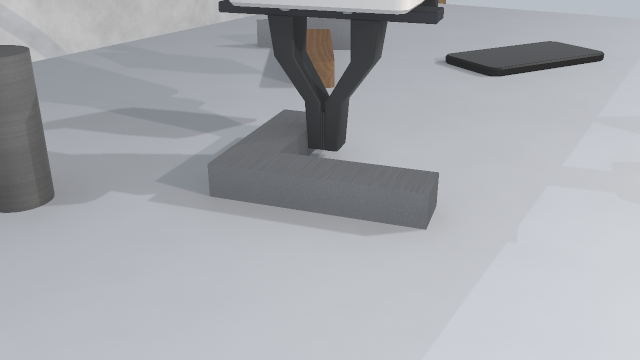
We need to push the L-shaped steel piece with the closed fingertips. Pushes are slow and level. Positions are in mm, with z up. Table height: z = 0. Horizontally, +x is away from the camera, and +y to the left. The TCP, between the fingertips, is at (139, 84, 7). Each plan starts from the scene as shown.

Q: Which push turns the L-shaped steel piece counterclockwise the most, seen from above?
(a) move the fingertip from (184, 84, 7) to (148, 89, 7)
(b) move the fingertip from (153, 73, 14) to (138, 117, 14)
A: (b)

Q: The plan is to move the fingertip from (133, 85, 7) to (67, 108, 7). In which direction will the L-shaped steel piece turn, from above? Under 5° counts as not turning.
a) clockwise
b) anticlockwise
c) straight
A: c

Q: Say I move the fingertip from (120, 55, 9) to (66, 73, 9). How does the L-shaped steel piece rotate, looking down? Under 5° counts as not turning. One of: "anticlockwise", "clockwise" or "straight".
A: clockwise
